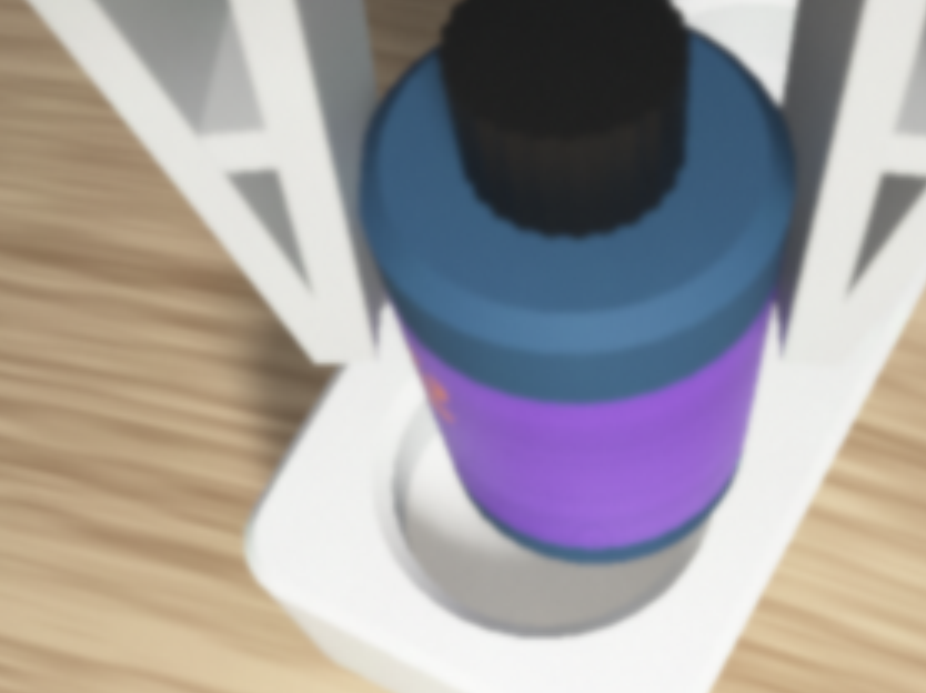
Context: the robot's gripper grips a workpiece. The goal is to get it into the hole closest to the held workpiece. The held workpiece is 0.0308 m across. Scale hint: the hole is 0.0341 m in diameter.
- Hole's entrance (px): (544, 472)
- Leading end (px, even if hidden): (596, 431)
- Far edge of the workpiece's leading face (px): (594, 319)
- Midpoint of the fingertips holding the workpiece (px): (579, 272)
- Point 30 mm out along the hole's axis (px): (536, 362)
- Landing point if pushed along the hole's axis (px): (596, 455)
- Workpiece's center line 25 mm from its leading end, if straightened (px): (600, 331)
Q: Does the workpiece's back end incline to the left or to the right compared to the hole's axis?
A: Left
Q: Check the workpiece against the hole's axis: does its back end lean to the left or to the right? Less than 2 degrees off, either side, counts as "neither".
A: Left
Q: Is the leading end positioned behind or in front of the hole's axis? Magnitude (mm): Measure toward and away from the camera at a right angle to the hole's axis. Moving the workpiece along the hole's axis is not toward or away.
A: Behind, 2.0 mm
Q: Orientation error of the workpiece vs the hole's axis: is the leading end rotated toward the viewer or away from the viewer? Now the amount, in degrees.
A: Toward, 1 degree
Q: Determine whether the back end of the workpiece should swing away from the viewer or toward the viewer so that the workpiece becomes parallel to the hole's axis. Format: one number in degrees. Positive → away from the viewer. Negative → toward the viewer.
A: -1
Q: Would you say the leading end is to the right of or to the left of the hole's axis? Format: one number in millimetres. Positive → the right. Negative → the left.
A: 5.7
